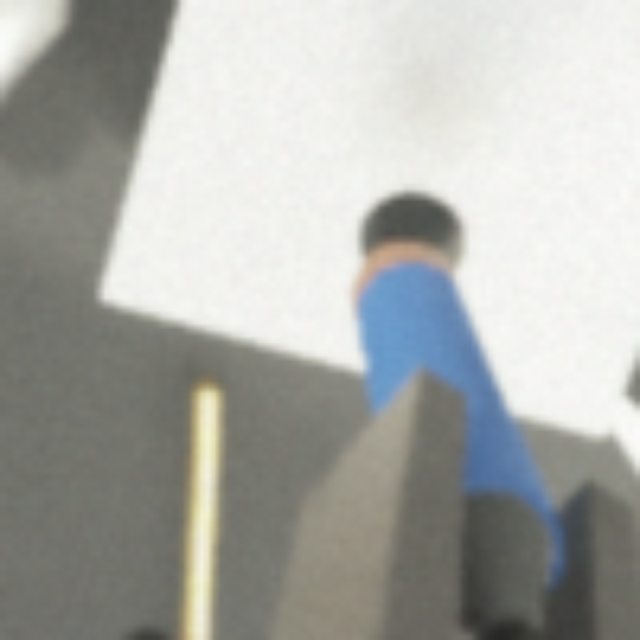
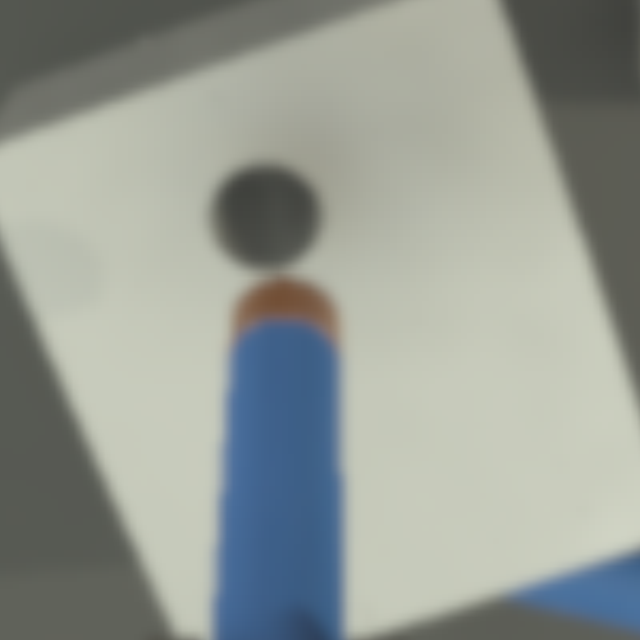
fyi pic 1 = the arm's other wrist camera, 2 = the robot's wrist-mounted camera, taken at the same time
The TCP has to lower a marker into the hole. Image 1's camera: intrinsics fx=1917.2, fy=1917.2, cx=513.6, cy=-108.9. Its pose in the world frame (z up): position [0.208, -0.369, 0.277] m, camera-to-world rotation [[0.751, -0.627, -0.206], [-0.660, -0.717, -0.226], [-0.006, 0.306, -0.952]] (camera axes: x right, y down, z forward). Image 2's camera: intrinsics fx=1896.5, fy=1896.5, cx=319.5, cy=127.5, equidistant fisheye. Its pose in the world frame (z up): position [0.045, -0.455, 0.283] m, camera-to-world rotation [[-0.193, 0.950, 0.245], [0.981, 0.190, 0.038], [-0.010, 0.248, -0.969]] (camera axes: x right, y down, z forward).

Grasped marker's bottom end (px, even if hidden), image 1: [403, 292]
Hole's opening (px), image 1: [412, 240]
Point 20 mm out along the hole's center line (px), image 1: [403, 319]
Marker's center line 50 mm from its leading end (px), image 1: [452, 449]
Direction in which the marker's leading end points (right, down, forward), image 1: [-0.15, -0.09, 0.99]
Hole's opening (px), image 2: [265, 218]
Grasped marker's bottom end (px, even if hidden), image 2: [285, 317]
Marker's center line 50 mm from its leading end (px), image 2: [278, 618]
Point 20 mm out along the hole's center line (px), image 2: [259, 267]
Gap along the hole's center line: 0.0238 m
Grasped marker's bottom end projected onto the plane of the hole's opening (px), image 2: [290, 253]
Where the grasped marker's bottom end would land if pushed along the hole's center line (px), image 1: [414, 201]
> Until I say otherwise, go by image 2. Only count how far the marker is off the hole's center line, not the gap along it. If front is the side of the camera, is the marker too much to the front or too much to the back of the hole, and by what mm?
Too much to the back, 4.4 mm.
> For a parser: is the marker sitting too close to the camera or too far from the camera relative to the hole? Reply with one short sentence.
It is too far from the camera.
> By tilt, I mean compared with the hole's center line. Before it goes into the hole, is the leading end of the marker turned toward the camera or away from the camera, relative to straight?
toward
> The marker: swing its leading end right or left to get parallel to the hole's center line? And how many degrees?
Right, 2°
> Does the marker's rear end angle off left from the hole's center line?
No
